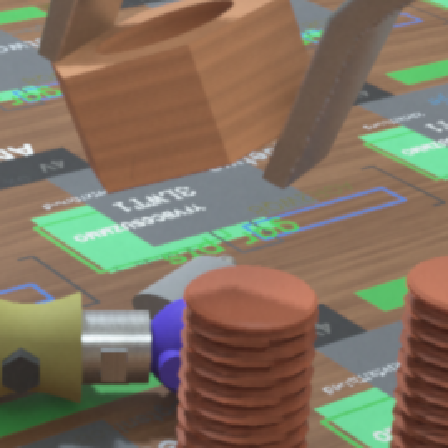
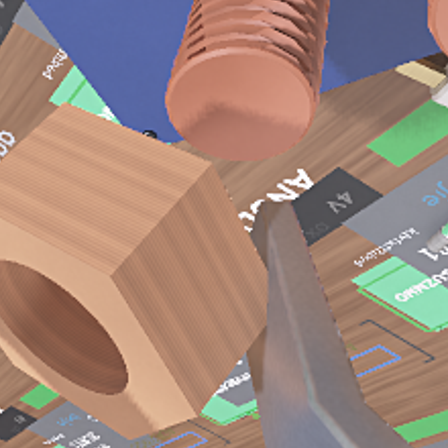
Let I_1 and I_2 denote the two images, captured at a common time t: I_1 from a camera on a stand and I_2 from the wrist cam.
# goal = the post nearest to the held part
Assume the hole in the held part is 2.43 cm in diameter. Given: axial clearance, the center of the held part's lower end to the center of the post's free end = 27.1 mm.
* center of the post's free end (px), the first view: [251, 293]
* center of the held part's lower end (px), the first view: [205, 139]
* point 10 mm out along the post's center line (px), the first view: [255, 241]
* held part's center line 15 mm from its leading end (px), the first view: [175, 56]
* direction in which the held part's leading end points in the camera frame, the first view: [0.33, 0.91, 0.27]
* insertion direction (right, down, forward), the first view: [-0.05, 0.91, 0.40]
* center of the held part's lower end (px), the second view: [141, 231]
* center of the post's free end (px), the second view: [238, 110]
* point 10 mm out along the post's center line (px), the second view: [229, 154]
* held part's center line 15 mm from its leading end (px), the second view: [77, 302]
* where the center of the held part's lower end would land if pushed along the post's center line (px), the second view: [176, 107]
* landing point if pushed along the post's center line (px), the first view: [197, 283]
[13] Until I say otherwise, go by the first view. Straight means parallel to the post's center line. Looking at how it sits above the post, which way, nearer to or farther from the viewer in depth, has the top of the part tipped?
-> Away from the viewer
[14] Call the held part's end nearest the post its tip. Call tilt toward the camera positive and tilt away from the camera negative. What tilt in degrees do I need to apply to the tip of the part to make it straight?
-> -6.6°
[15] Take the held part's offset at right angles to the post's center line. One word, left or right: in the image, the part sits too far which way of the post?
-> left
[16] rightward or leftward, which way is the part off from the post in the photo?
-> leftward
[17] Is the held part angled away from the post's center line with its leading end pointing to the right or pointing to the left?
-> right
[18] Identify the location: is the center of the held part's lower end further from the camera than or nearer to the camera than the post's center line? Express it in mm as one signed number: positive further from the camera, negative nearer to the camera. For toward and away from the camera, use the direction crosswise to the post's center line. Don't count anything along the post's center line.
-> 2
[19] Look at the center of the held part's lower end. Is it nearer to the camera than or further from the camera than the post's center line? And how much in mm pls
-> 2 mm further
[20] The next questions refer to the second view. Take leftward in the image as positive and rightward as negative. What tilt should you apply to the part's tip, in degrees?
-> 22.8°
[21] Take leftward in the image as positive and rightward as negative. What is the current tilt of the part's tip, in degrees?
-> -22.8°
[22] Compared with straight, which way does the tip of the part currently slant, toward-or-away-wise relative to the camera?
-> Toward the camera
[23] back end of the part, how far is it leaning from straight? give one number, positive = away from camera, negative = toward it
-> +3.8°
